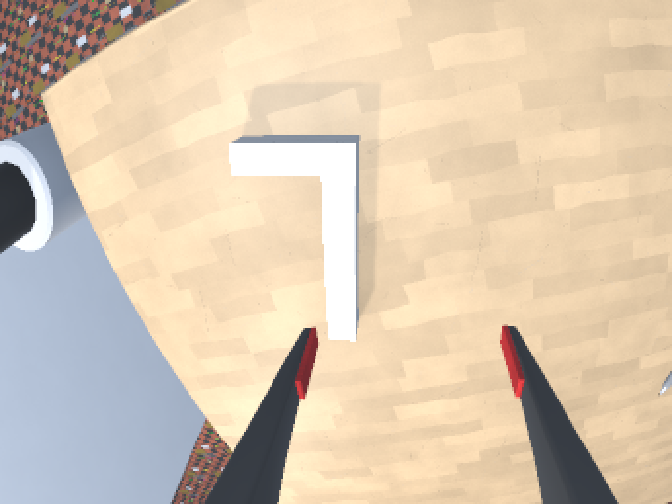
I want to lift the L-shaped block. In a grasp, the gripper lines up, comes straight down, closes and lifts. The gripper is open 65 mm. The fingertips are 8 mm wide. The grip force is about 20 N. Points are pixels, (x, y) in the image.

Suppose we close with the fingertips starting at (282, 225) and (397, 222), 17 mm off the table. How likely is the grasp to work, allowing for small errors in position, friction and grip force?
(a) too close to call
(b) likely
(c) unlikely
b
